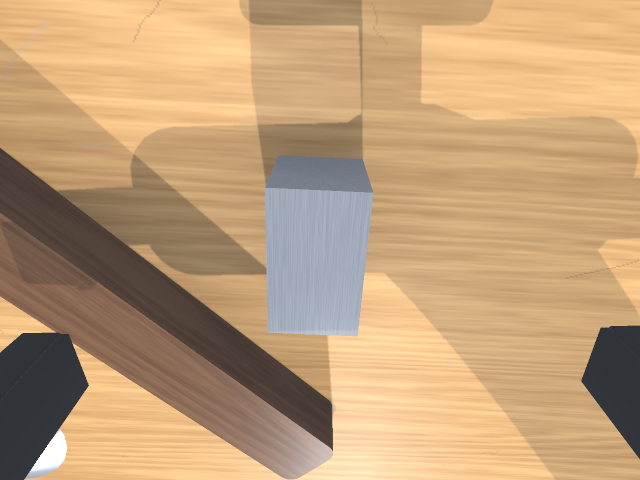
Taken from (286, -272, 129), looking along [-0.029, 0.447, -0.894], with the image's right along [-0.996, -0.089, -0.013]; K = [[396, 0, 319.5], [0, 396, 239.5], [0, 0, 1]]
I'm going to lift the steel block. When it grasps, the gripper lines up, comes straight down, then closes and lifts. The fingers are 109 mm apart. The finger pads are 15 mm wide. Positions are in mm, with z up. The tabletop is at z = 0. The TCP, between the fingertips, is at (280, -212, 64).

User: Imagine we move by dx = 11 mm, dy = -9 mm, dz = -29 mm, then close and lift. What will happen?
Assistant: The fingers miss it, and close on air.
